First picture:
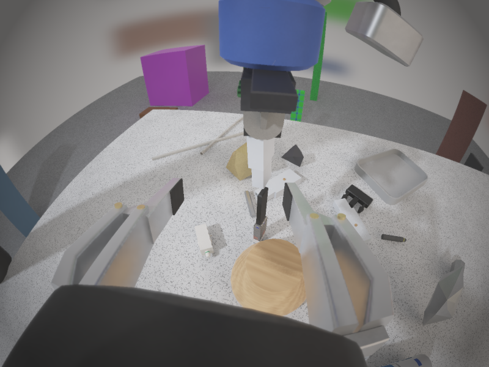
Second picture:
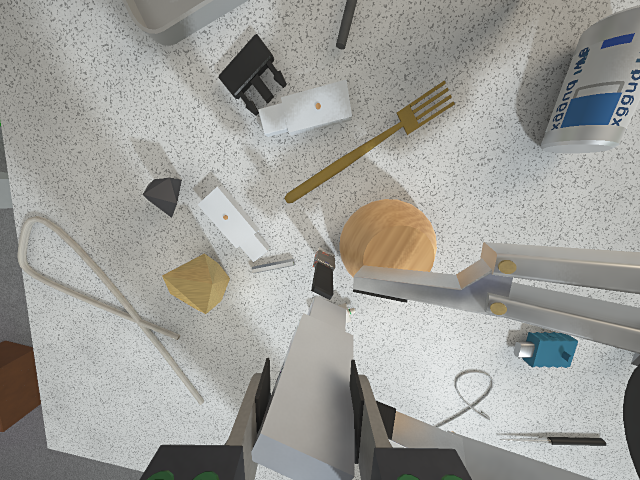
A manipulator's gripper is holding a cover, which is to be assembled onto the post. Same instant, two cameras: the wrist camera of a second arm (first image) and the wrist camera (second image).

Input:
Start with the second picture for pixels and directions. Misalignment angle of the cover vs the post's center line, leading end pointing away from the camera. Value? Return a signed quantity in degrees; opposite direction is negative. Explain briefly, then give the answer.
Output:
If it were straight, the cover would be seen about 31° from end-on
It's seen about 34° from end-on
Its rear end leans 34 - 31 = 3° away from the camera, so its leading end points towards the camera
Answer: -3
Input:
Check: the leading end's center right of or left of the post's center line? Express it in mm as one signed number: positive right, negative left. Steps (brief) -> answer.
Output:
Leading end at x=327, y=309, post at x=322, y=293
Gap along the axis ≈ 14.5 mm
Pushed straight on, it lands at x=327, y=296
Its miss has a component of 5.6 px right
Scale that way ≈ 1.69 px/mm
Offset = 5.6 / 1.69 = 3.3 mm
Answer: +3.3
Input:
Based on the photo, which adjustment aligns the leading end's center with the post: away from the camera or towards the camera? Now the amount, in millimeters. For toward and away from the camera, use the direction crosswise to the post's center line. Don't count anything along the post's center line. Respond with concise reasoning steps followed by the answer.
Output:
The second picture: leading end at x=327, y=309, post at x=322, y=293
The first picture: leading end at x=261, y=181, post at x=263, y=190
Let g be the gap along the axis, d the offset away from the second picture's camera, and s the offset to the right in the second picture
s ≈ 3.3 mm
In the second picture it looks 8.0 mm out along the axis: 0.46 g + 0.89 d - 0.02 s = 8.0
In the first picture it looks 7.6 mm out along the axis: 0.69 g - 0.04 d - 0.72 s = 7.6
Solving: g = 14.5 mm, d = 1.5 mm
Answer: 1.5 mm towards
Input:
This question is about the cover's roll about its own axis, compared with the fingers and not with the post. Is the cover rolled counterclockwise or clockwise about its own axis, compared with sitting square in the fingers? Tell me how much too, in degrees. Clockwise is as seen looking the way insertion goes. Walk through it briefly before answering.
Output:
Across its leading end, its midline runs from x=311, y=302 to x=343, y=316
Square in the fingers, that would run from x=310, y=307 to x=344, y=311
So it's rolled about 21° clockwise
Answer: 21 deg clockwise
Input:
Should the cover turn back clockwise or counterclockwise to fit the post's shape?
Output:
clockwise
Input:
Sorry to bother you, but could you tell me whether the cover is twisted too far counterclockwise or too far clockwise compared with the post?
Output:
Counterclockwise
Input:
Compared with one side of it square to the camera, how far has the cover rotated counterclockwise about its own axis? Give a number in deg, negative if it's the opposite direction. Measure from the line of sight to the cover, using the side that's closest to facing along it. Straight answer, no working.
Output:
-14
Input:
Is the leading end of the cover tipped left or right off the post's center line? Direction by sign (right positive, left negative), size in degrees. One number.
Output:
+5
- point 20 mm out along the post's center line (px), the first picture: x=264, y=173
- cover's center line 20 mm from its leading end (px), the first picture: x=261, y=159
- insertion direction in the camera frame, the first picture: [0.01, 0.73, 0.68]
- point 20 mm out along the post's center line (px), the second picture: x=320, y=311
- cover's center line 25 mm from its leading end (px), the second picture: x=321, y=342
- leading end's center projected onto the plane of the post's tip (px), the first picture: x=261, y=193
